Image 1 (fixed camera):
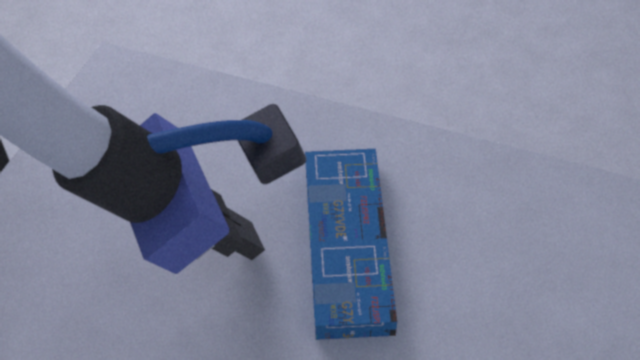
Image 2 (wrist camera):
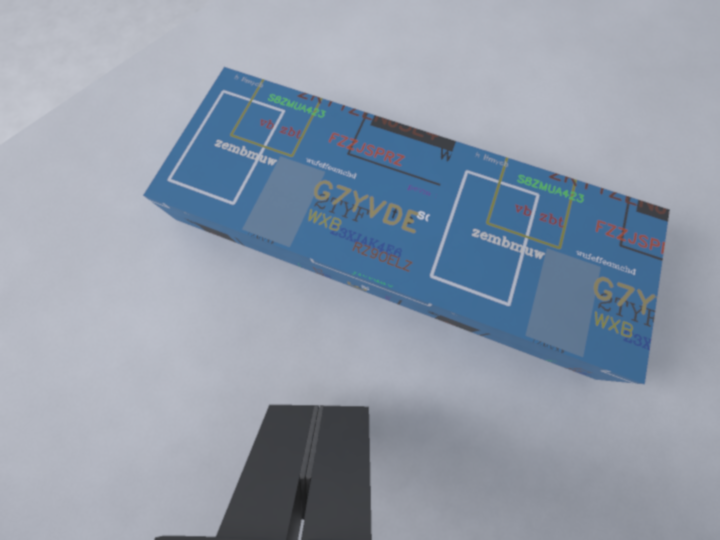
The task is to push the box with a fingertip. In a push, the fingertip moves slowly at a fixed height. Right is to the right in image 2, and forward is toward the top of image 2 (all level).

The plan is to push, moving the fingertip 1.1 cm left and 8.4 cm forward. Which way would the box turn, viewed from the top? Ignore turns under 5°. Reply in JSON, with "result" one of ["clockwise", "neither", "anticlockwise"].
{"result": "clockwise"}

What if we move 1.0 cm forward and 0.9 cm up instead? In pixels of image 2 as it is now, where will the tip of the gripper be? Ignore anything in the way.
(317, 392)
